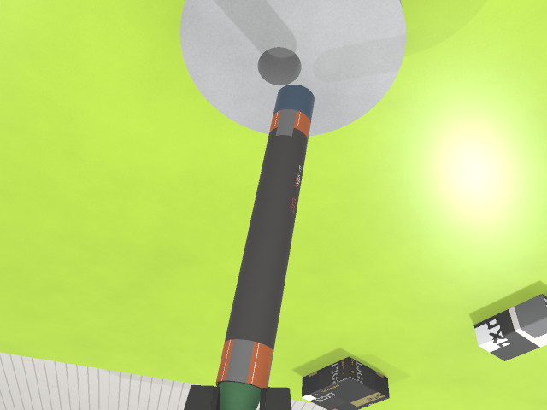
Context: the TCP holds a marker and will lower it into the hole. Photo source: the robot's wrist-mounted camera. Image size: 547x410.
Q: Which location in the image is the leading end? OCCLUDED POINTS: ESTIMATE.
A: [296, 96]
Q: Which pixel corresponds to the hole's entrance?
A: [279, 66]
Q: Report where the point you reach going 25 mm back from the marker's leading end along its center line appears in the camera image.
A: [286, 147]
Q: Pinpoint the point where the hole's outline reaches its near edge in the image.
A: [280, 47]
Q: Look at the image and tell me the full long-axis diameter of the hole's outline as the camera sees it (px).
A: 44
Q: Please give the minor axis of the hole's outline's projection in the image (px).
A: 38
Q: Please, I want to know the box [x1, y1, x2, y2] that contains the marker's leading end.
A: [280, 84, 312, 107]
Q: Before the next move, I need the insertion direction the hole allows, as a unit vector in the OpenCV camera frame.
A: [0.06, -0.72, 0.70]
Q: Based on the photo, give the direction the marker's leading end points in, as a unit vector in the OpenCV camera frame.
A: [0.16, -0.83, 0.53]
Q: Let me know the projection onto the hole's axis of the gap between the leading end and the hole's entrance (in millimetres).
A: 13
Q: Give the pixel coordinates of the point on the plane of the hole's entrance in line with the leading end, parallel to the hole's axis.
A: [297, 77]
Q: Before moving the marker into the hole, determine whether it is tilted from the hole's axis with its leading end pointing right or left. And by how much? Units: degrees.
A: 5° right
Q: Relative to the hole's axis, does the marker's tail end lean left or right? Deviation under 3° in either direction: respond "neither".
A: left
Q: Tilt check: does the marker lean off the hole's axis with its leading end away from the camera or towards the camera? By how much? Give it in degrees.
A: 12° towards
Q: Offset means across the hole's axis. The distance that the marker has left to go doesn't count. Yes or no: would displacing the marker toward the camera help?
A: Yes
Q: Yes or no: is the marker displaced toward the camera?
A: No
